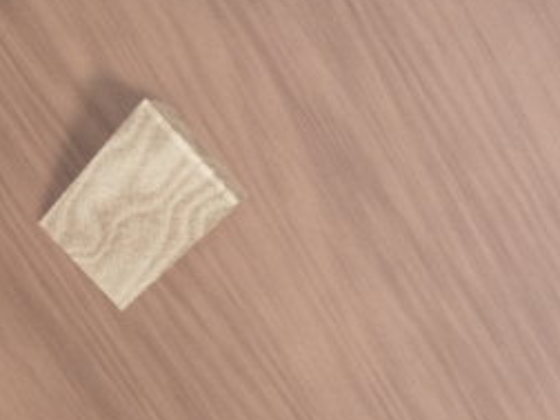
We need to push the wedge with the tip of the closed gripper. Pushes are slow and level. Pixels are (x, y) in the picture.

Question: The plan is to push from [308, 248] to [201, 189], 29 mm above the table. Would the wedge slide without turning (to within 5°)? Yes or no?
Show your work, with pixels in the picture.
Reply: In the picture, it goes mostly left.
The center of mass is at [155, 194]. Projected to the push's height, it's at [144, 197].
The push's line passes above the center of mass.
Pushing left, above the center of mass, turns it counterclockwise.
Answer: No
